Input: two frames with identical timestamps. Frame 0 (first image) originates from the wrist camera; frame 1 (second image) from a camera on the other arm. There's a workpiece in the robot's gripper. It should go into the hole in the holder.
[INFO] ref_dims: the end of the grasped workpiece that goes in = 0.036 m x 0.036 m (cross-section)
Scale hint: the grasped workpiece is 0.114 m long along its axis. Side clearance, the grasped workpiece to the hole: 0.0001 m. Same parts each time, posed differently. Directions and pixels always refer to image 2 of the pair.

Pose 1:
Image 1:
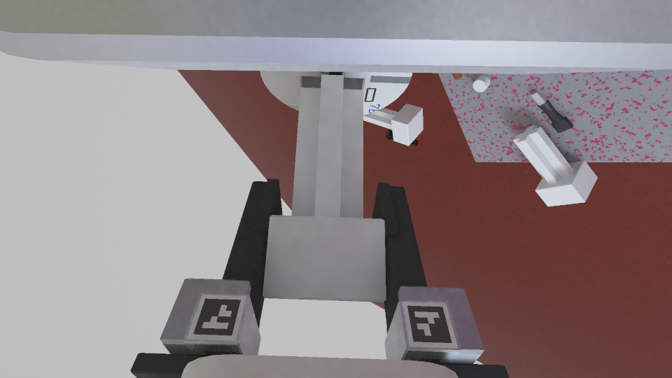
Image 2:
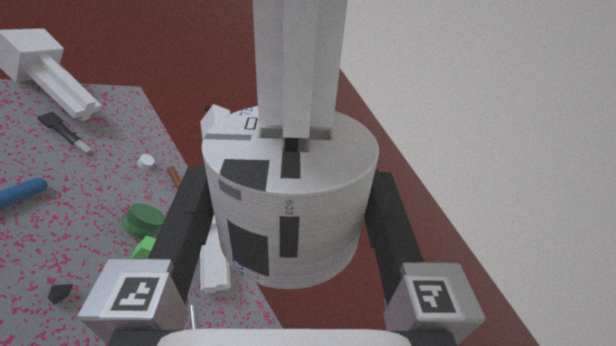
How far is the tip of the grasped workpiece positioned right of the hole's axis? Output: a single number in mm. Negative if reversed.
0
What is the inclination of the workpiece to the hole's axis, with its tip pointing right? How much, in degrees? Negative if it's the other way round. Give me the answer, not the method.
0.0
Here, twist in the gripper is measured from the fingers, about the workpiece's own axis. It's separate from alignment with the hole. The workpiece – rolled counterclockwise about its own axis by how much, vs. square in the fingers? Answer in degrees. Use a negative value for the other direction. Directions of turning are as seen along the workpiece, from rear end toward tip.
0.0

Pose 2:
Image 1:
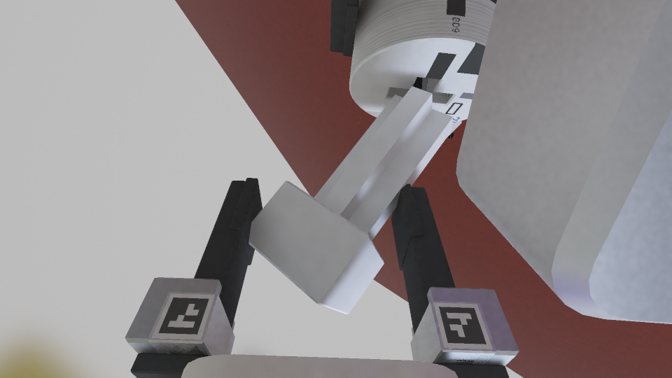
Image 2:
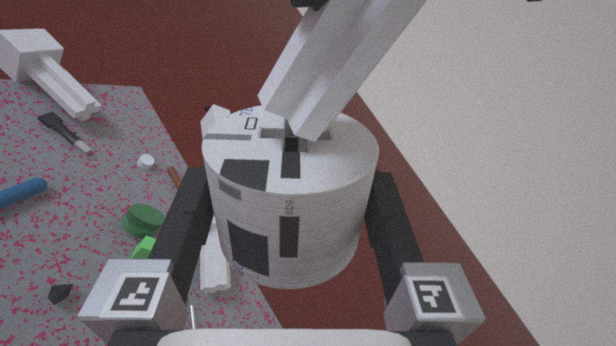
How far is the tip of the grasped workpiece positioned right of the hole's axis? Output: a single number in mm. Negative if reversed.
-2
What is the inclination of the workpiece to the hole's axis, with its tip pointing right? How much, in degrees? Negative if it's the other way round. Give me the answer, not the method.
-30.6
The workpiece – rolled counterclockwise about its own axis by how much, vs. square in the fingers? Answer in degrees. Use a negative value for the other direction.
21.8

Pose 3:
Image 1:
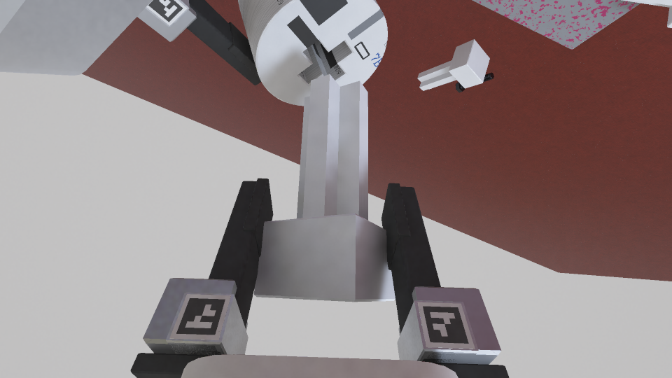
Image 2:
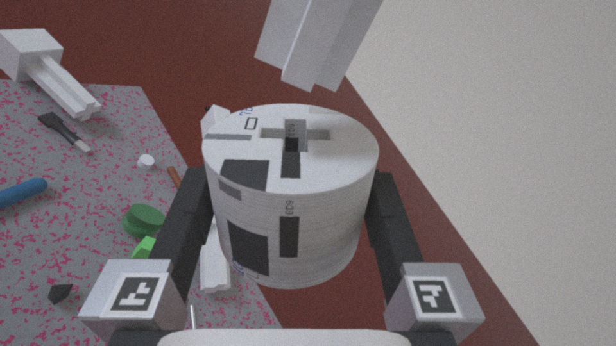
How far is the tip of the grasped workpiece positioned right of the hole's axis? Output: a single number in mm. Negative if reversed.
0
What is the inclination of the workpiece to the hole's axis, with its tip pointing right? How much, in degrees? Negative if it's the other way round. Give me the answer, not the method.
-20.7
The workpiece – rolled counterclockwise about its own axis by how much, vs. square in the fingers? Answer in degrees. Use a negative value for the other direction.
29.7

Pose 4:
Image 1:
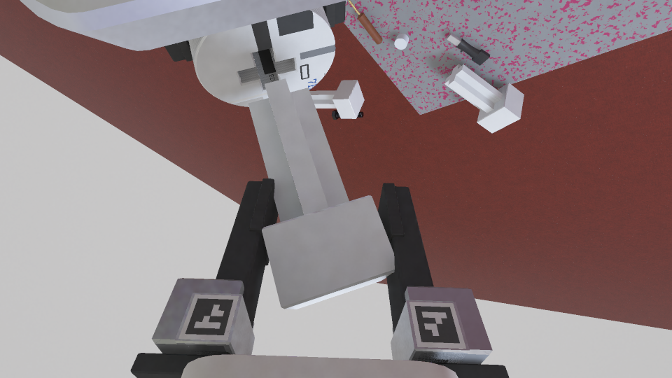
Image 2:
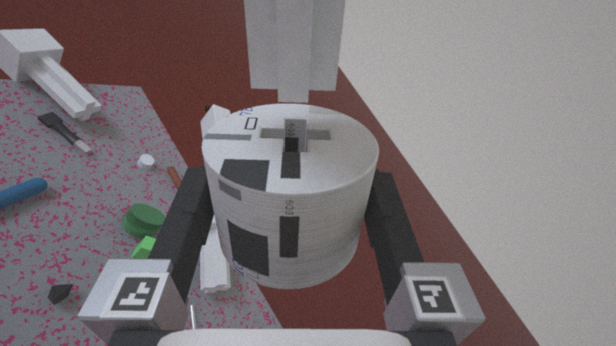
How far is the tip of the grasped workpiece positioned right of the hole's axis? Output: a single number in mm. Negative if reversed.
-2
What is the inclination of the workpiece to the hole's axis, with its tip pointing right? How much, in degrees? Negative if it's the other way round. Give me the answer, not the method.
0.5
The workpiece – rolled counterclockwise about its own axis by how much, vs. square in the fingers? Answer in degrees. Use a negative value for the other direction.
1.2

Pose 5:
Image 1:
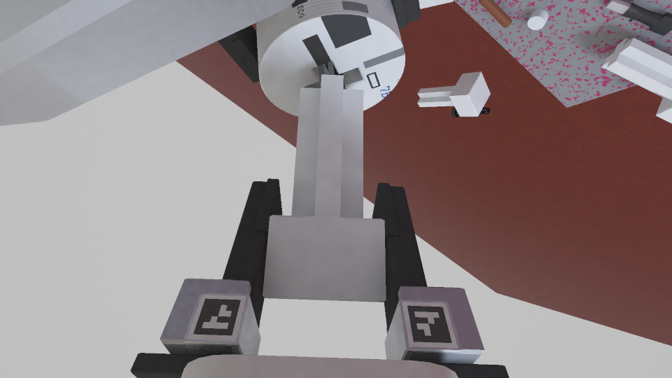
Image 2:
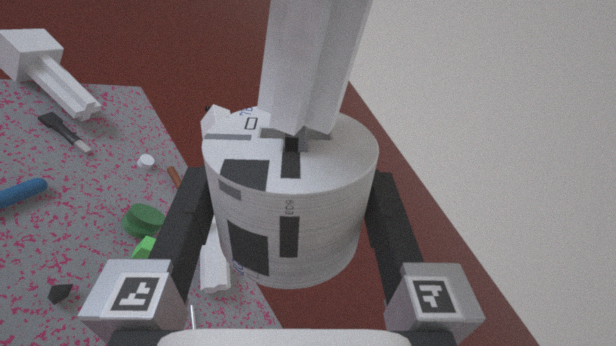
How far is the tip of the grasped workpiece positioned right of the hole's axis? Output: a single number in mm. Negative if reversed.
0
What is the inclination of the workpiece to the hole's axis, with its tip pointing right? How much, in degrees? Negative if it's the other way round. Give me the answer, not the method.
-9.5
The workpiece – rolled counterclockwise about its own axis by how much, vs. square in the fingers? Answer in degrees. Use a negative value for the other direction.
0.0
